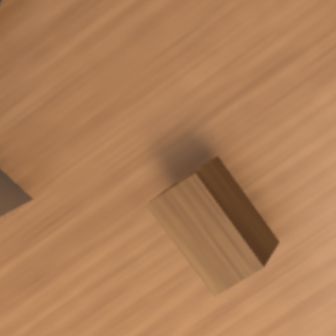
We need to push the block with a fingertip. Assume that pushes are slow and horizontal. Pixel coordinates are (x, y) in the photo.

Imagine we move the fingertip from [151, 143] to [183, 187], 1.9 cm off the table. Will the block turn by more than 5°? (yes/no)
no
